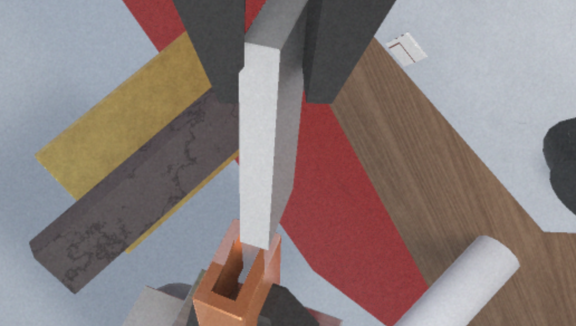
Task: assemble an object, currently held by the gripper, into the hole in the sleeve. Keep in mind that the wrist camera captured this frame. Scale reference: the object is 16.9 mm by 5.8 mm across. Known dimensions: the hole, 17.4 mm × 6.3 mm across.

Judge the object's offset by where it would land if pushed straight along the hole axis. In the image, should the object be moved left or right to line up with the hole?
Left
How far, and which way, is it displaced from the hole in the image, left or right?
7.1 mm right
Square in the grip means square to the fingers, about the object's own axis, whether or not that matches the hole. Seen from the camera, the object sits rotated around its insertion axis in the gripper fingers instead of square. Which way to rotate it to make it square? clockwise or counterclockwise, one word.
counterclockwise
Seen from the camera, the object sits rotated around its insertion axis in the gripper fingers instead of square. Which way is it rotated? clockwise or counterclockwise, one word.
clockwise
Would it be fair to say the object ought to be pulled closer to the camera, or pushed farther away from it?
pushed
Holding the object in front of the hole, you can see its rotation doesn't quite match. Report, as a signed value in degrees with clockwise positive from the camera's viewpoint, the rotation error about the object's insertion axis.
-4 degrees
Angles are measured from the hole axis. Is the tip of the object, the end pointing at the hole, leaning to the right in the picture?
No
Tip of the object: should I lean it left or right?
Right.
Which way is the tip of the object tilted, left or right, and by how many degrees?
Left, 3 degrees
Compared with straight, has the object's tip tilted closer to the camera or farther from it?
Closer to the camera.
